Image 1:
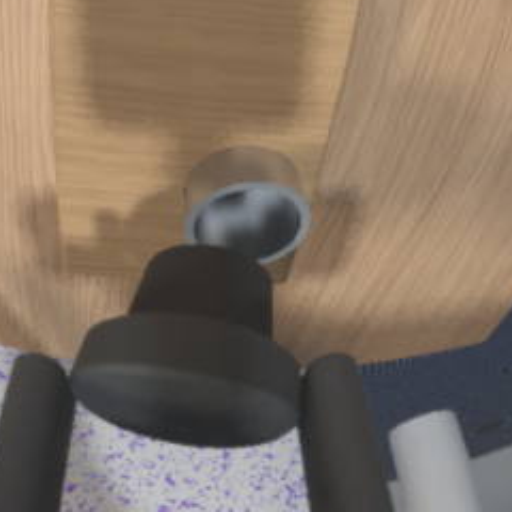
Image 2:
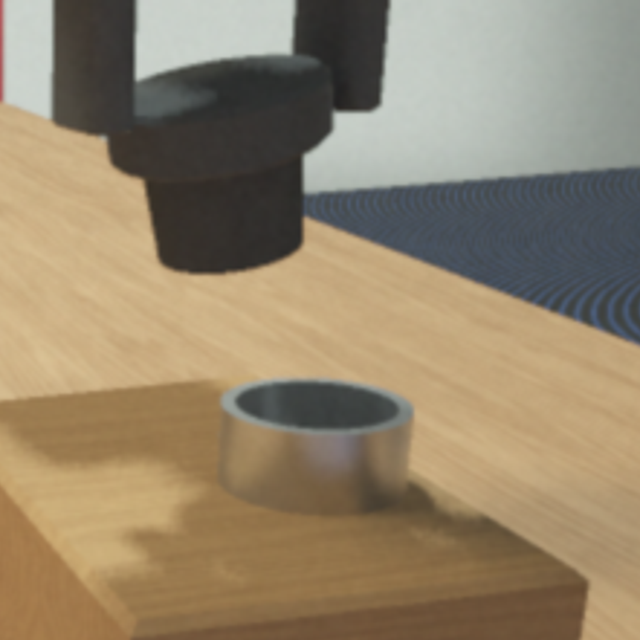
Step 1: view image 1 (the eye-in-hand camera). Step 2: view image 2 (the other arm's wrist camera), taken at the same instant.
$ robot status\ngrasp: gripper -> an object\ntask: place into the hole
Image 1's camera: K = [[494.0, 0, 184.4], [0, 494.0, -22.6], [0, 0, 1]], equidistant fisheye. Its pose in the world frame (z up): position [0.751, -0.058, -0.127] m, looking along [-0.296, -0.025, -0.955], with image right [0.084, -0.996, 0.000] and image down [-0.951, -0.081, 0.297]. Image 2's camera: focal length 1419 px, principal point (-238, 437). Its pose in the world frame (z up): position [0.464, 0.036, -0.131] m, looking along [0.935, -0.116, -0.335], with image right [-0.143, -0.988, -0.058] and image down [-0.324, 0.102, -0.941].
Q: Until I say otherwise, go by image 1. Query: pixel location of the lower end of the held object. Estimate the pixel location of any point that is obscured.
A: (208, 282)
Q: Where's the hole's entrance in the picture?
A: (247, 228)
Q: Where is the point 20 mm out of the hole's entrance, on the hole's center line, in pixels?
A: (257, 296)
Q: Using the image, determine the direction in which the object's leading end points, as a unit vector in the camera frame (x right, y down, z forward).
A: [0.19, -0.34, 0.92]
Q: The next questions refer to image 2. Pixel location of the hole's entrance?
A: (315, 404)
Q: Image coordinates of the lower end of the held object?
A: (229, 248)
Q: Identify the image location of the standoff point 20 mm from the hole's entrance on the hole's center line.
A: (324, 283)
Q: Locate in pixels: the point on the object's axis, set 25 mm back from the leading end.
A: (214, 97)
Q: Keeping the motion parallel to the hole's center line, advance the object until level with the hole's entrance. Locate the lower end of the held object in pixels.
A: (222, 392)
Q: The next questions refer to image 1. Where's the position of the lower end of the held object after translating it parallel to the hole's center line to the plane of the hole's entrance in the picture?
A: (204, 194)
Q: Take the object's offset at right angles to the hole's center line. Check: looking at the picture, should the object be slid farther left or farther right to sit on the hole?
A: Farther right
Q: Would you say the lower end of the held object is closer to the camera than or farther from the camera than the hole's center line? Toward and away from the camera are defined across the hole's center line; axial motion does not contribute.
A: closer
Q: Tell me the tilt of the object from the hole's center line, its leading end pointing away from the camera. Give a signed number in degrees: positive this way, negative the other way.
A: -1
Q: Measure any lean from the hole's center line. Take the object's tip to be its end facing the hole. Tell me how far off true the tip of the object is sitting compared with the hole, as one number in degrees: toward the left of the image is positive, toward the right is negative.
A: -11°
